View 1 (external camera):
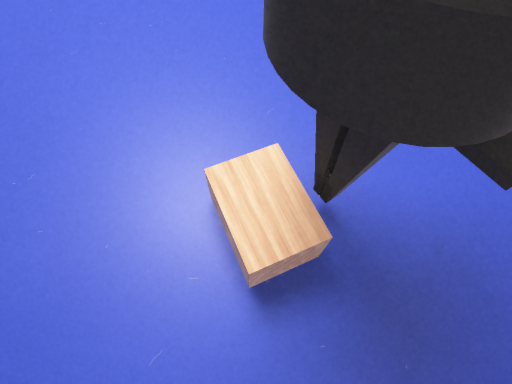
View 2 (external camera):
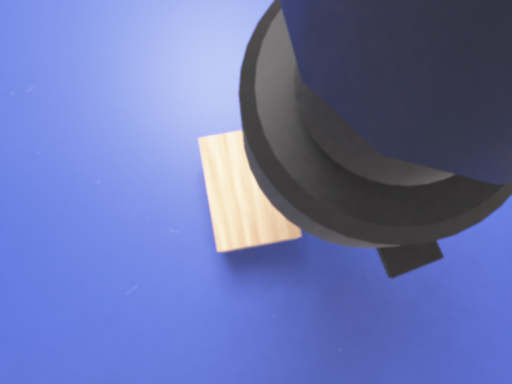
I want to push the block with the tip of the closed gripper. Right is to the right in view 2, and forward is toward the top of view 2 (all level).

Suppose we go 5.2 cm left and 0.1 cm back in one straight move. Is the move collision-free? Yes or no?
No
